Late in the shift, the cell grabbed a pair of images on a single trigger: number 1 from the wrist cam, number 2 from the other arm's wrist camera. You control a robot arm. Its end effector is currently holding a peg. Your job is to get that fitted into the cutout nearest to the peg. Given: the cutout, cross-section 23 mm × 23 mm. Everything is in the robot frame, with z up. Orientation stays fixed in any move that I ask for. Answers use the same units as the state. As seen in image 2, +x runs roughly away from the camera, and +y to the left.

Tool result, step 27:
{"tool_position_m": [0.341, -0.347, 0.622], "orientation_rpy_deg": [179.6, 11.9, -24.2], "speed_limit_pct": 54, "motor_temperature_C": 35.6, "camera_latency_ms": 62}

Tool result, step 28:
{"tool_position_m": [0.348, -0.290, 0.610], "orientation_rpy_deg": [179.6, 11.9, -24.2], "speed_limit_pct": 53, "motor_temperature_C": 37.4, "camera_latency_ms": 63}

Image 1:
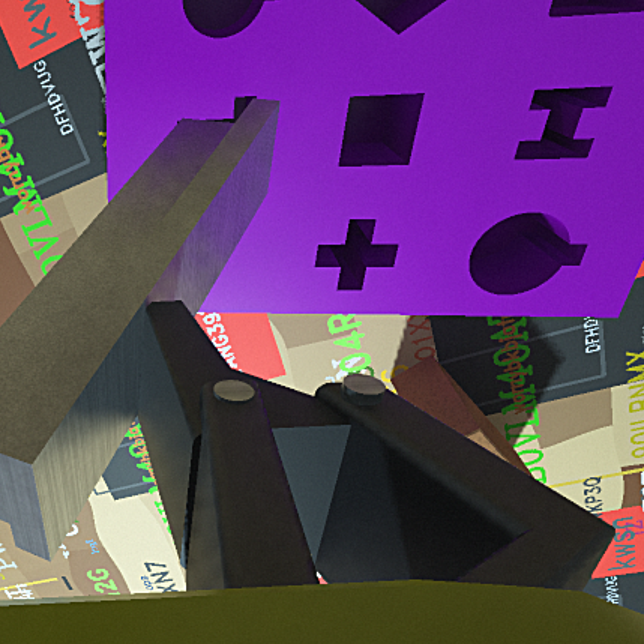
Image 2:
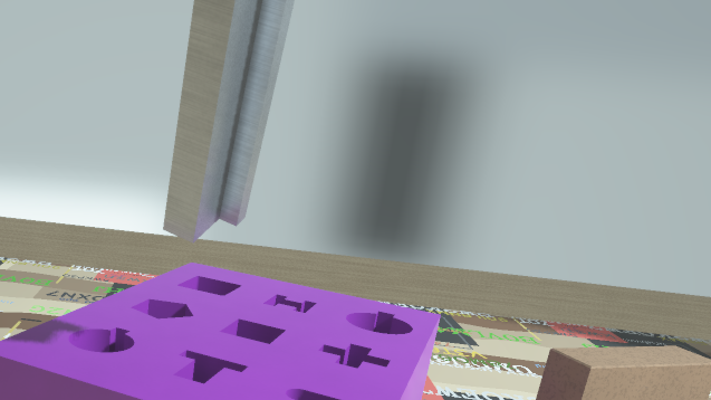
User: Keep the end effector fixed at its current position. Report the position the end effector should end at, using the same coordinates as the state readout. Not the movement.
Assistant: [0.348, -0.290, 0.610]

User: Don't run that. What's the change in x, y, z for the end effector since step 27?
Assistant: [0.007, 0.057, -0.012]
